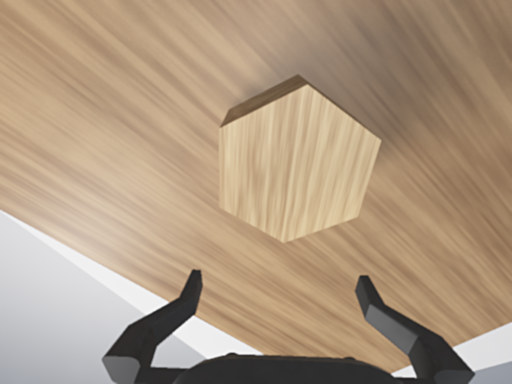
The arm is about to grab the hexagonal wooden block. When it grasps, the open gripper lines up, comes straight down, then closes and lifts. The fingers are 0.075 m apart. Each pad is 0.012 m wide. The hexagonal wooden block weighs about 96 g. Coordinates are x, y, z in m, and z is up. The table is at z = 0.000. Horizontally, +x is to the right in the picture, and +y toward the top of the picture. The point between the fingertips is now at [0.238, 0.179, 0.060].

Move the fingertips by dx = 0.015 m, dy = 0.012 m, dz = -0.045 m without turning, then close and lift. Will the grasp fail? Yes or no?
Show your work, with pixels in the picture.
Open fingertips: [240, 207] and [363, 211]
Their height above the table: 0.014 m
Way in: clear.
The fingers overlap it by 0.022 m from their tips.
They meet a corner or a slope.
That's too steep for friction to hold.
Answer: Yes

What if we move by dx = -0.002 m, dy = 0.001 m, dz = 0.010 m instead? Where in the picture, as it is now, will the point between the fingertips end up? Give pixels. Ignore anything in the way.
[276, 296]

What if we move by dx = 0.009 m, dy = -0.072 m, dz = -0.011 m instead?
[287, 344]

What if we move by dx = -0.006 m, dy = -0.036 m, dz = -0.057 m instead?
[265, 254]

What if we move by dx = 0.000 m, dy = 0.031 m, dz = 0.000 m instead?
[282, 230]
